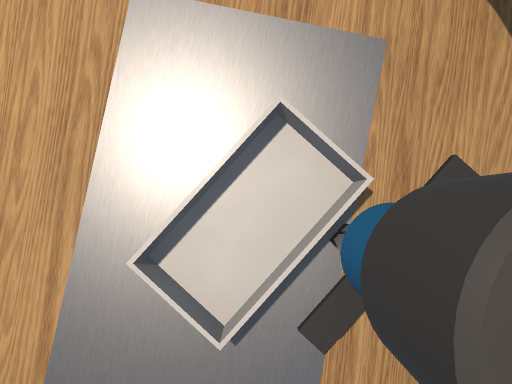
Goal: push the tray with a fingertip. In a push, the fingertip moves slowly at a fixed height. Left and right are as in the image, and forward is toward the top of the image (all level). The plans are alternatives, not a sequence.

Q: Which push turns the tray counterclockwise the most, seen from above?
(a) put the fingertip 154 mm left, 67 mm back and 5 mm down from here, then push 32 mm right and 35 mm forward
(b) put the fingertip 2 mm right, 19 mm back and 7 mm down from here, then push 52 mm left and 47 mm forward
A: (b)

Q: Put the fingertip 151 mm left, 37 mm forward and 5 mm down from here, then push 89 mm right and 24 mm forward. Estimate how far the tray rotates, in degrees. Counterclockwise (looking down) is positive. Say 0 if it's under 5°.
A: -17

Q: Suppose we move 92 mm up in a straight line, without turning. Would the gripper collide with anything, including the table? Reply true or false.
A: false

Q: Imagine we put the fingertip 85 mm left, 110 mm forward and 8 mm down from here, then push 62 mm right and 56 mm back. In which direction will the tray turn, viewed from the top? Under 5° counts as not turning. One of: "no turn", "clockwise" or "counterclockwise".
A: clockwise

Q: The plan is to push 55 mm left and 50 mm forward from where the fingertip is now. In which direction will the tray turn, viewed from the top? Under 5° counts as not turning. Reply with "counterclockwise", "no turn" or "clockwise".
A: counterclockwise

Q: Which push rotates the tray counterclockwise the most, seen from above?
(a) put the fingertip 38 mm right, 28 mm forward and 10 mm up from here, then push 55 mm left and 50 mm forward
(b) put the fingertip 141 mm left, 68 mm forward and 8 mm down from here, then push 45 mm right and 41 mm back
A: (a)

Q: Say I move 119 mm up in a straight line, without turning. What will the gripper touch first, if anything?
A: Nothing

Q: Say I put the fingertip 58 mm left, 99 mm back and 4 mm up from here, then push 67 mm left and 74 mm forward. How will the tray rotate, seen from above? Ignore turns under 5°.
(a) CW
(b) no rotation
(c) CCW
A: a

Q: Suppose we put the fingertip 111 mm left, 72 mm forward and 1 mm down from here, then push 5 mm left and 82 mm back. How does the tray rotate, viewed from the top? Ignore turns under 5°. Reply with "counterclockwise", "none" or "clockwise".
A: counterclockwise

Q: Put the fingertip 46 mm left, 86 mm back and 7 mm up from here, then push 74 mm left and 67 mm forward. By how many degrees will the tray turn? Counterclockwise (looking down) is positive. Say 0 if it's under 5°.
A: -29

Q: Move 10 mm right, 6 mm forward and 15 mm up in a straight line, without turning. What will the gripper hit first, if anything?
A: Nothing

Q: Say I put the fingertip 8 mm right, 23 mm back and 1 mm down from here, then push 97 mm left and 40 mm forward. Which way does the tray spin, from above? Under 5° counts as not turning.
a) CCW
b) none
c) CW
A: b

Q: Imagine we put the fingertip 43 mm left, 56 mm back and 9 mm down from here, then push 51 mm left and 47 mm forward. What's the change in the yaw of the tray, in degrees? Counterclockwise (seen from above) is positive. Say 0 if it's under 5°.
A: -18

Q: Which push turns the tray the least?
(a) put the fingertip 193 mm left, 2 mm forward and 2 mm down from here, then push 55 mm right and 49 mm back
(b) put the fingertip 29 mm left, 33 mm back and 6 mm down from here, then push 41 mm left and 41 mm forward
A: (b)
